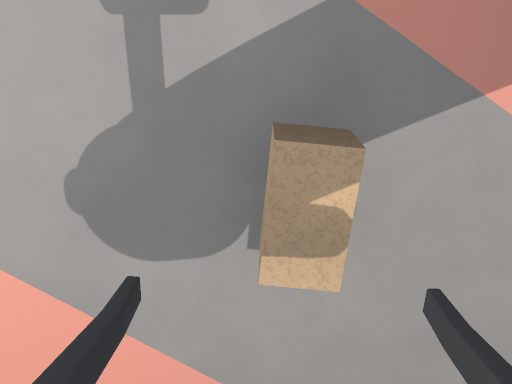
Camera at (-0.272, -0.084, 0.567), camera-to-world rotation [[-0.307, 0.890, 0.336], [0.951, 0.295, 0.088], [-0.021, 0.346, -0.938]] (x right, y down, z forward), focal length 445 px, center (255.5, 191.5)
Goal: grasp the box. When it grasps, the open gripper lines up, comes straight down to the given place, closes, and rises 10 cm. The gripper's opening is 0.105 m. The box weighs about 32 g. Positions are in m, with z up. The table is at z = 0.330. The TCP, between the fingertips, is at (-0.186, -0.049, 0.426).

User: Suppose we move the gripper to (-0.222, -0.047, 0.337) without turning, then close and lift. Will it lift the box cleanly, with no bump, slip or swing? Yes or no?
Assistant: Yes

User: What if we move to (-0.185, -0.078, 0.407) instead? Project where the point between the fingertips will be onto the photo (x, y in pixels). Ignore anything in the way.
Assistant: (211, 251)

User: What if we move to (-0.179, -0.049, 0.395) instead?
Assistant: (274, 267)
